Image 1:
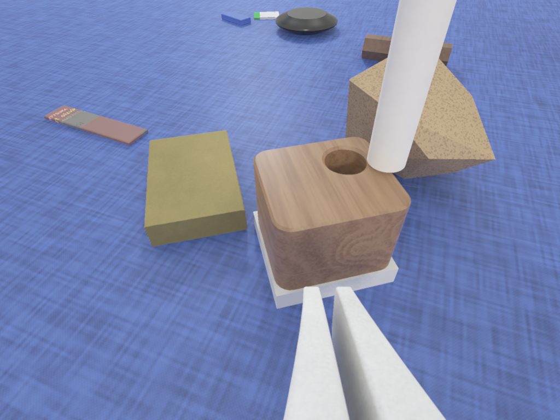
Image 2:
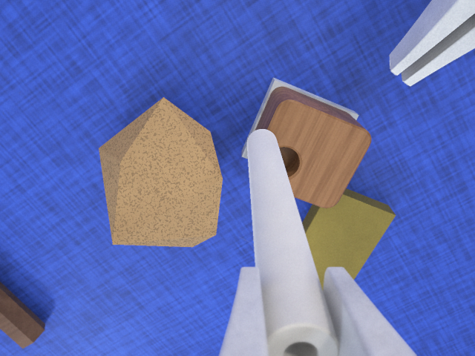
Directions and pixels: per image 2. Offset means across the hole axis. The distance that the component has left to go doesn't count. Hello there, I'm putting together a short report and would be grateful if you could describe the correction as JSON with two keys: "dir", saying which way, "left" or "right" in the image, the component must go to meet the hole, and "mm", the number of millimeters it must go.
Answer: {"dir": "right", "mm": 8}
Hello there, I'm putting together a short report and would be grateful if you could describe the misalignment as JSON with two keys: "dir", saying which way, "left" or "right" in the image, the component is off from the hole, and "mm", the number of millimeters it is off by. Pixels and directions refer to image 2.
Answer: {"dir": "left", "mm": 8}
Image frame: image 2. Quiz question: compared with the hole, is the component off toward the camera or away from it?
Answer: Toward it
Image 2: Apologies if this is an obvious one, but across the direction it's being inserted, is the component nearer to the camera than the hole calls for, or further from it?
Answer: nearer
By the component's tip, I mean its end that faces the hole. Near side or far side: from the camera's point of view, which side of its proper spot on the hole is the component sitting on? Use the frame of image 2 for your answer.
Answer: Near side
